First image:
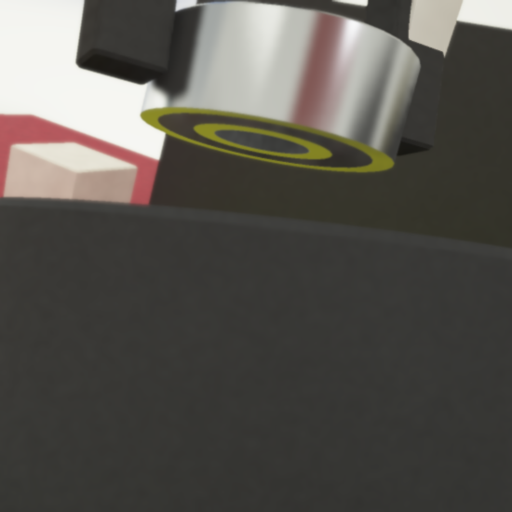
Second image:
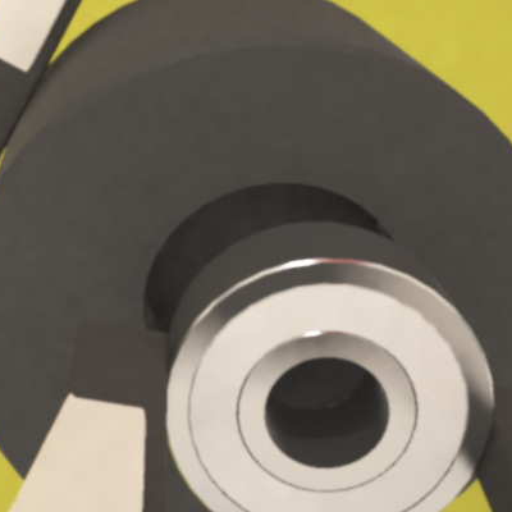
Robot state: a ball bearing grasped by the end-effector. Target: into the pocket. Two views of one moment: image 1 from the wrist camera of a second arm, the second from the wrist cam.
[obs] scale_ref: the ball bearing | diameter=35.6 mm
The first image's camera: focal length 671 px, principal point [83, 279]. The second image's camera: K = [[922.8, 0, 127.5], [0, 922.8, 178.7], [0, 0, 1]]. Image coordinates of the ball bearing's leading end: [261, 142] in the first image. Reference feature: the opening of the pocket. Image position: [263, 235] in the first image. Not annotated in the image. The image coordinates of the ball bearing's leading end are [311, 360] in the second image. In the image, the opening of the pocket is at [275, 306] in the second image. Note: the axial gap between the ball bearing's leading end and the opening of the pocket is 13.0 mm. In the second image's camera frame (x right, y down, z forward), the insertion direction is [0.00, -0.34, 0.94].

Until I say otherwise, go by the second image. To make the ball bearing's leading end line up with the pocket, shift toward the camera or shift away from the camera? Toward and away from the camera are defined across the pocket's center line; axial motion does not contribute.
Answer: toward
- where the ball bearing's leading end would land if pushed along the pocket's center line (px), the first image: [248, 233]

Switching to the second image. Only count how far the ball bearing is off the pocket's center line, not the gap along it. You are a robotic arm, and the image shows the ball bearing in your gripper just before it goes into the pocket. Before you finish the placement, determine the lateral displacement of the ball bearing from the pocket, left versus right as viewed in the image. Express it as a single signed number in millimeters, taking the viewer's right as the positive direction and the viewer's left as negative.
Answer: +2 mm

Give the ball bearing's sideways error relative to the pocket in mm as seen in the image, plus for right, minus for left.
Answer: +2 mm
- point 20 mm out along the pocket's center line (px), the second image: [302, 389]

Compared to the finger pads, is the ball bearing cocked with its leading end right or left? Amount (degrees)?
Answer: right, 2°
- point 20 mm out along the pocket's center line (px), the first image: [281, 96]
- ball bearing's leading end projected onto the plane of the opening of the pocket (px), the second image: [293, 309]
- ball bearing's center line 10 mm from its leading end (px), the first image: [278, 72]

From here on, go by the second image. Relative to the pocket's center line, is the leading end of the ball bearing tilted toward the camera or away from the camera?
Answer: away

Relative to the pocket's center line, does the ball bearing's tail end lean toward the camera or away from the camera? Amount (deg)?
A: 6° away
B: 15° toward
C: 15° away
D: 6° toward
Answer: D
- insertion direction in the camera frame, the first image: [-0.12, 0.99, 0.04]
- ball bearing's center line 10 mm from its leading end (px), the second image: [322, 399]

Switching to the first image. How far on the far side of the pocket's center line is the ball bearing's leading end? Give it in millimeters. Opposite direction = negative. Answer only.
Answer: -1

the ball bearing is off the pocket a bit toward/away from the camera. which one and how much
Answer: toward, 1 mm

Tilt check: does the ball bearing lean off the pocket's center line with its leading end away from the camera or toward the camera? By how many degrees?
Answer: away, 1°

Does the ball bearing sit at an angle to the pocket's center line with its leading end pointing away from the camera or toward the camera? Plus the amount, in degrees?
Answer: away, 1°

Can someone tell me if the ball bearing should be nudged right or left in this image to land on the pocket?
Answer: It should be nudged right.
